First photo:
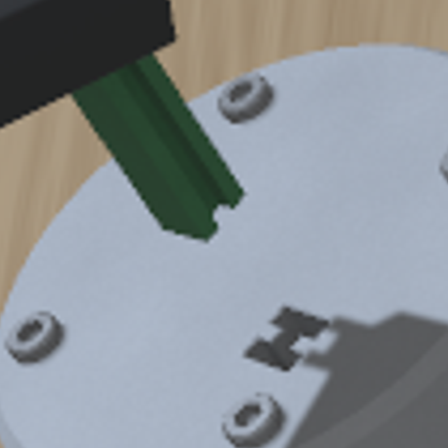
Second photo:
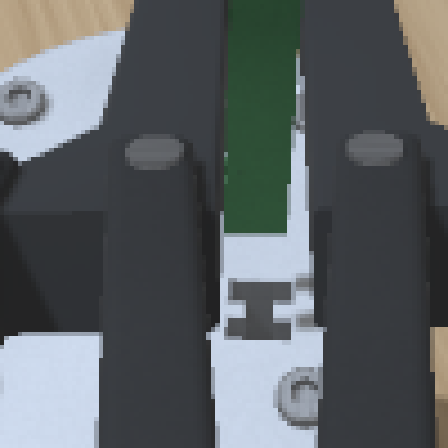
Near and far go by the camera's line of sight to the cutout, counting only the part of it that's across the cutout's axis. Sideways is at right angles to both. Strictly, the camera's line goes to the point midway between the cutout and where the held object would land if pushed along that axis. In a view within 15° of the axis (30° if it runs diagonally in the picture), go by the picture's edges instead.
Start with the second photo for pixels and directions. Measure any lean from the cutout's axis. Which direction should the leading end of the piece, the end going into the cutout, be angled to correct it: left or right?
right
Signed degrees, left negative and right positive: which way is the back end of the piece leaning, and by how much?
+2°
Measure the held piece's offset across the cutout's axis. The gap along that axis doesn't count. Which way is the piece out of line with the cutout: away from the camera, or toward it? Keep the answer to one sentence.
It is out of line away from the camera.
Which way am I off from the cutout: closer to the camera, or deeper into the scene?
Deeper into the scene.
